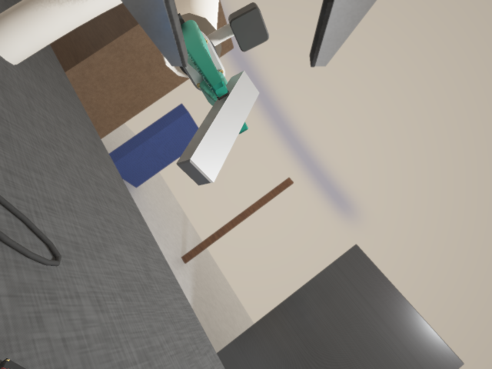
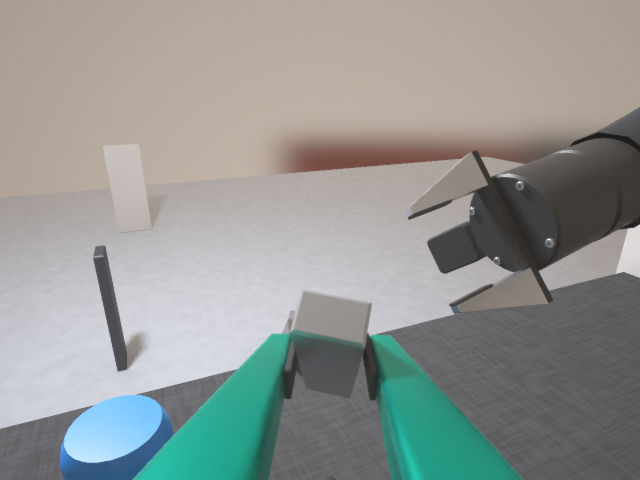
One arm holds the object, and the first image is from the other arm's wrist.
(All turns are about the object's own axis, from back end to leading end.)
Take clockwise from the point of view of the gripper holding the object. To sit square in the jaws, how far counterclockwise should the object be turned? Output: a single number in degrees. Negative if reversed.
+11

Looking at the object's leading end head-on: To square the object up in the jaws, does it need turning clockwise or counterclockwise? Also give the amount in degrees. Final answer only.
clockwise, 11°

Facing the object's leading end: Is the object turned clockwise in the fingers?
no
